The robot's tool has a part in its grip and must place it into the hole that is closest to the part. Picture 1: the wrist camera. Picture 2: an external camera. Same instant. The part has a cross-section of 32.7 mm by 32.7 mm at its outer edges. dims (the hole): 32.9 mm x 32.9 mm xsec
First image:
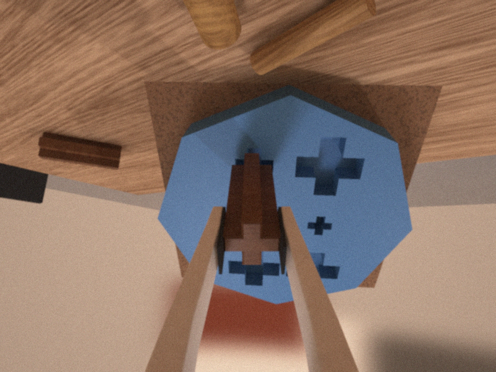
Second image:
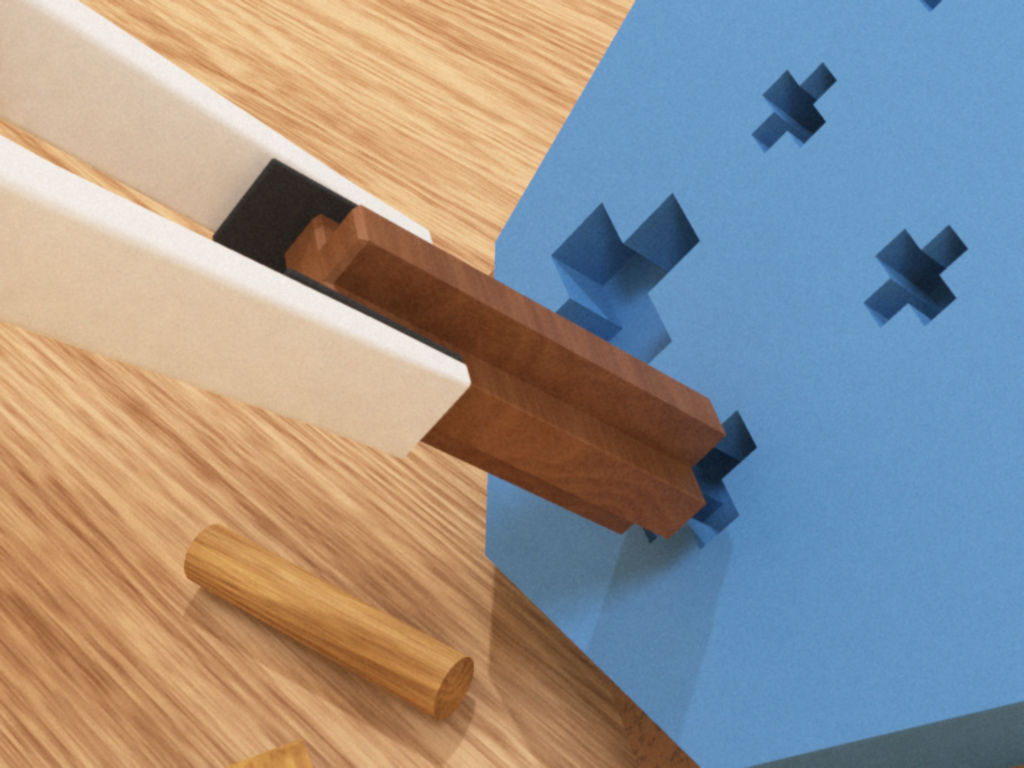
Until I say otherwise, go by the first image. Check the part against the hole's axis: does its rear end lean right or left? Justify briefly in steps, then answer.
Tip at (251, 170)
50 mm back along its center line: (251, 203)
If it were straight, that would be at (246, 205)
The difference has a component of 4.6 px right
At about 1.44 px/mm, that's 4.6 / 1.44 = 3.2 mm
Its rear end leans asin(3.2 / 50) = 4° that way, so its tip points left
Answer: right

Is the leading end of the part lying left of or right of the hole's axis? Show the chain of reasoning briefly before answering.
Tip at (251, 170), hole at (254, 165)
Gap along the axis ≈ 8.6 mm
Pushed straight in, it lands at (252, 165)
Its miss has a component of 1.8 px left
Scale that way ≈ 1.16 px/mm
Offset = 1.8 / 1.16 = 1.6 mm
Answer: left

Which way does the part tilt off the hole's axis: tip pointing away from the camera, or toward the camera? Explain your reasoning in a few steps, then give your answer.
If it were straight, the part would be seen about 29° from end-on
It's seen about 27° from end-on
Its rear end leans 29 - 27 = 2° toward the camera, so its tip points away from the camera
Answer: away

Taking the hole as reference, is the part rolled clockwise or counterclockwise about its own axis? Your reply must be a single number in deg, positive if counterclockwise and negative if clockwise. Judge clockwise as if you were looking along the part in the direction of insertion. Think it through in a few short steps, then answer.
Across its tip, its midline runs from (233, 170) to (269, 170)
Matched to the hole, that would run from (233, 170) to (269, 170)
So it's rolled about 0°
Answer: 0
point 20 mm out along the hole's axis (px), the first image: (252, 177)
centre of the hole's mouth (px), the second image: (693, 477)
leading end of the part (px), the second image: (669, 469)
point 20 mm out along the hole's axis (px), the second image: (631, 446)
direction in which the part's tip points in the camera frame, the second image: [0.76, 0.39, 0.53]
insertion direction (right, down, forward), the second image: [0.72, 0.36, 0.59]
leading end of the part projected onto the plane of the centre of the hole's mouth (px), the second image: (695, 482)
